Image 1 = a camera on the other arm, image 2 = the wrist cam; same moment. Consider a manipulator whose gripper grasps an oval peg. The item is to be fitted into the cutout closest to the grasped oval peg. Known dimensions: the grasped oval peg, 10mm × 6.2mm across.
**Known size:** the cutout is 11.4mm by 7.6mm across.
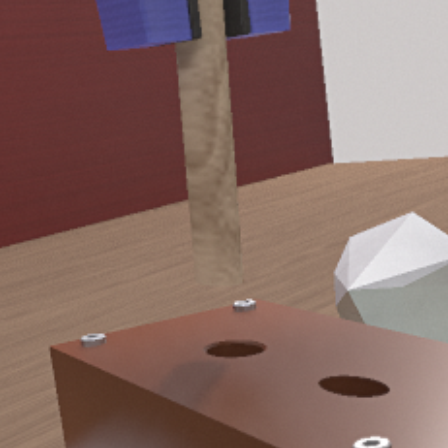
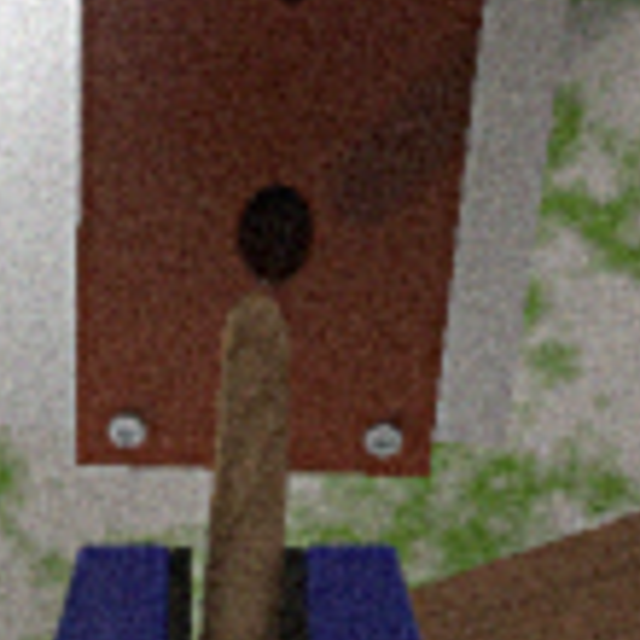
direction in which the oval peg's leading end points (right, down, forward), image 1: [0.06, 0.98, 0.21]
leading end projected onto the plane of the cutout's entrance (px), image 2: [254, 286]
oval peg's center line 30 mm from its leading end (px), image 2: [245, 559]
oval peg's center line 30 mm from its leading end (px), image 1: [203, 76]
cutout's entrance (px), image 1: [234, 348]
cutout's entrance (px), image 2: [276, 236]
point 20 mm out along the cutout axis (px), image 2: [282, 354]
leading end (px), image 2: [255, 338]
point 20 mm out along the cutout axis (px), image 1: [217, 212]

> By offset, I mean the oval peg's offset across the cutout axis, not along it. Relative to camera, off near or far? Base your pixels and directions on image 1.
Far

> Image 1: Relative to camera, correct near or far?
Near

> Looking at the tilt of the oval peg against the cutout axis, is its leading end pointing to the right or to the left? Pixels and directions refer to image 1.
left

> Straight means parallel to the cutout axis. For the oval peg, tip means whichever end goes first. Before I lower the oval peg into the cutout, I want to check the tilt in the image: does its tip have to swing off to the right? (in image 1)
Yes
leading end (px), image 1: [219, 281]
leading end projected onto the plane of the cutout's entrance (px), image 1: [227, 339]
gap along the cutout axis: 9 mm

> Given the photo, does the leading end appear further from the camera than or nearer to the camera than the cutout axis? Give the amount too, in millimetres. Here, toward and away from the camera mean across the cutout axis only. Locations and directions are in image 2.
further, 6 mm

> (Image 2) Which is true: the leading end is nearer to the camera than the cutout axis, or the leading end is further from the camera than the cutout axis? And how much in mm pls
further, 6 mm

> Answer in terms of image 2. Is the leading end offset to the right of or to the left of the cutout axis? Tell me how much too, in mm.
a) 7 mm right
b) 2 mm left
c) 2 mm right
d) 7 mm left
b

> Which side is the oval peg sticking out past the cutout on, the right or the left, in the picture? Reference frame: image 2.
left
